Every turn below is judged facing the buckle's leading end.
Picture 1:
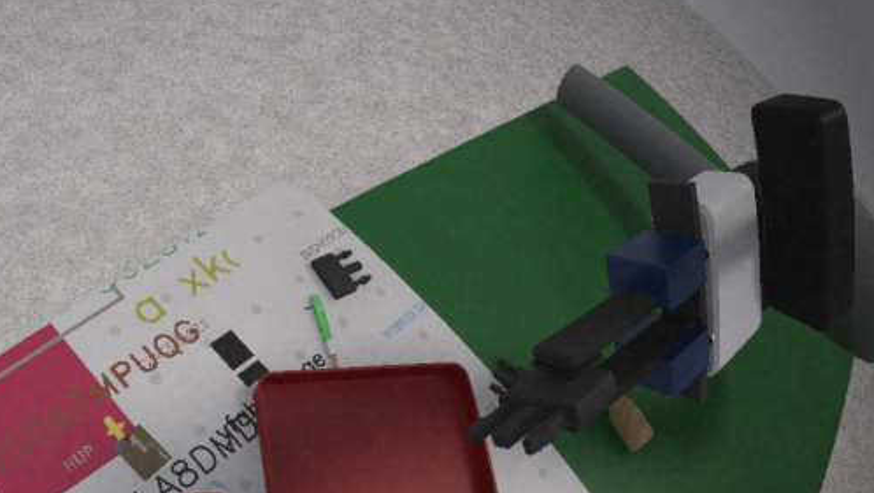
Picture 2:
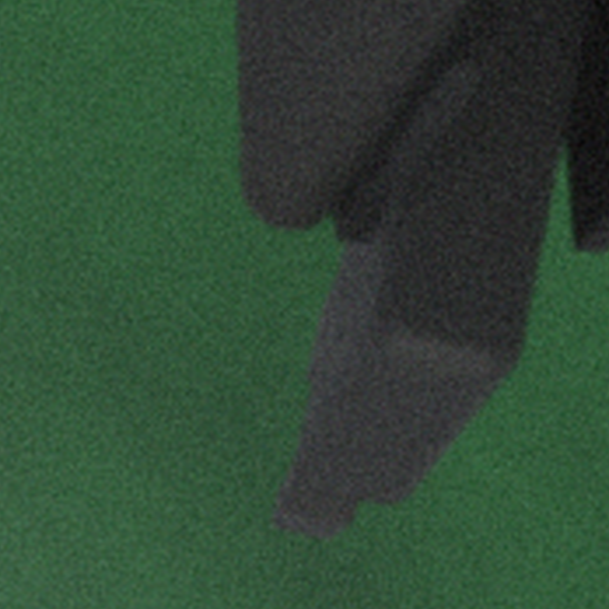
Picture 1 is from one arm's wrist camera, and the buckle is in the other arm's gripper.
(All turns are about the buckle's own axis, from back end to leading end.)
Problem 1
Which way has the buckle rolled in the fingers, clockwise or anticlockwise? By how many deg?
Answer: Anticlockwise, 14.3 degrees
